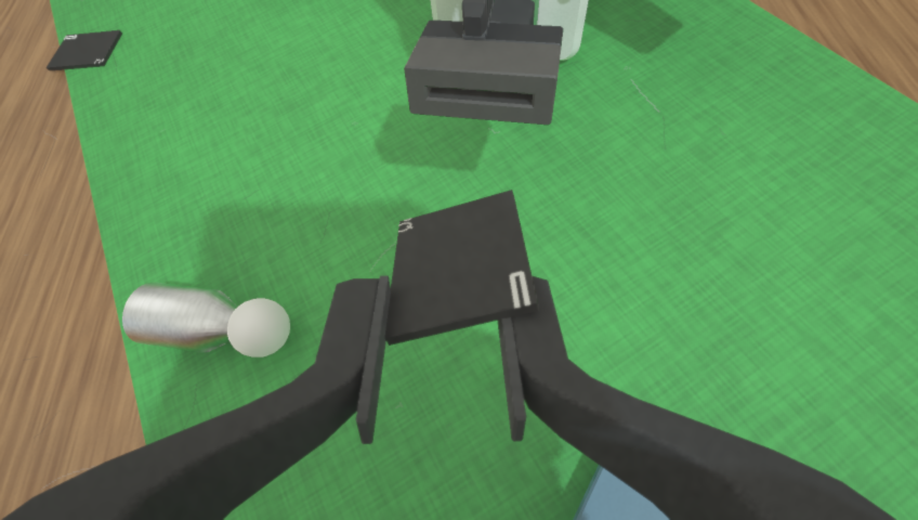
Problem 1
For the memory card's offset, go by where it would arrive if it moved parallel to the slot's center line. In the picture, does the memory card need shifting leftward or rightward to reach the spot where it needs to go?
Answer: It needs shifting leftward.

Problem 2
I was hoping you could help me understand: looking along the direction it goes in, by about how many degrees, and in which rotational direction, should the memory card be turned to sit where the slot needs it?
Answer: 17° clockwise

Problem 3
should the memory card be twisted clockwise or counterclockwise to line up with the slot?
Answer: clockwise

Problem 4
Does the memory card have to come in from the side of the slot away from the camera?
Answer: Yes

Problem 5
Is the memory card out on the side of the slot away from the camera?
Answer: Yes

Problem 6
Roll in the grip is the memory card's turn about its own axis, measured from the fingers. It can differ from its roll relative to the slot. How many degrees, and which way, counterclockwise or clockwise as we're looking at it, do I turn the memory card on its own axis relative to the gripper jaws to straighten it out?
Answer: 17 degrees clockwise

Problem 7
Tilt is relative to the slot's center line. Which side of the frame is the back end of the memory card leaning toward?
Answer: Right

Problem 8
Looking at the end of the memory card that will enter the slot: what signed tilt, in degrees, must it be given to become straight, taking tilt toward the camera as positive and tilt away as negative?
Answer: 15°
